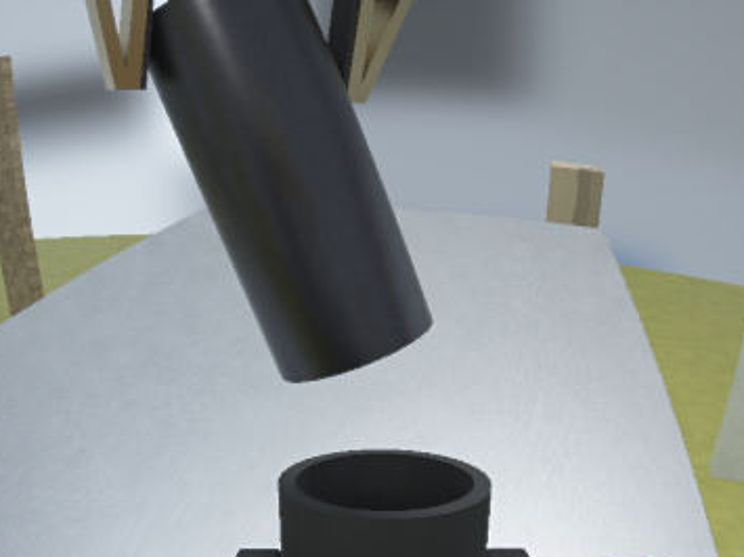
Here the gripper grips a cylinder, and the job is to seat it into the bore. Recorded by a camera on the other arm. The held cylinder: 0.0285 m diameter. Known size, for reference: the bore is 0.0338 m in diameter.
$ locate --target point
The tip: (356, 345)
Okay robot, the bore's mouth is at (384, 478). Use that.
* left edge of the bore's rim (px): (295, 478)
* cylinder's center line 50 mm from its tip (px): (247, 79)
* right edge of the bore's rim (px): (473, 479)
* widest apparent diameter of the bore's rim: 179 px
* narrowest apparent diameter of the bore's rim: 57 px
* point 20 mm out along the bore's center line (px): (386, 374)
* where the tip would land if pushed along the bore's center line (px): (355, 483)
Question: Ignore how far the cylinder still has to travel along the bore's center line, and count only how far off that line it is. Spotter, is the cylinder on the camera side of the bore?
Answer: Yes
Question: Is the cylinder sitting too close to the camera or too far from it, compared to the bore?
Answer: Too close
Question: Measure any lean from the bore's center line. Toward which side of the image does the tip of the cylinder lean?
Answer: Right
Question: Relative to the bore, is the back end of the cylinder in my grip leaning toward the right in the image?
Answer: No
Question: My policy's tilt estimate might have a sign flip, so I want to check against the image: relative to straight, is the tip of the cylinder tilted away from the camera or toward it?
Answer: The tip is tilted away from the camera.
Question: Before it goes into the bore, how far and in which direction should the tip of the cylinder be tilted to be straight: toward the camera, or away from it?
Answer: 8° toward the camera
